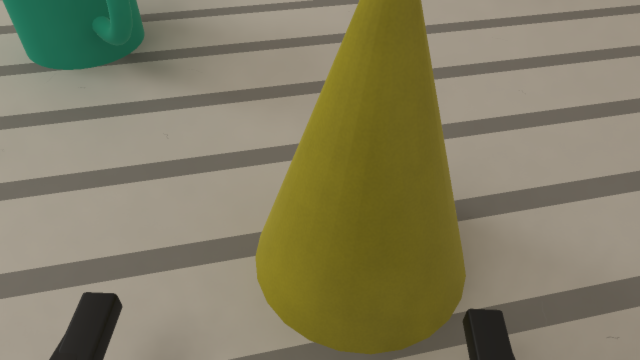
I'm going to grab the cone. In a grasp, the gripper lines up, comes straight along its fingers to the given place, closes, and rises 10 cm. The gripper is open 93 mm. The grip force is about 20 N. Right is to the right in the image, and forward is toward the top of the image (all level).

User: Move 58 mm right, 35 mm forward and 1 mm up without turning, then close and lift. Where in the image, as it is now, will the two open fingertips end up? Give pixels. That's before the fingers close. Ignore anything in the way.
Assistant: (331, 204) and (623, 216)

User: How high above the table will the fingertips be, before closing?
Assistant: 31 mm

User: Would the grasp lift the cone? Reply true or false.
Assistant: false
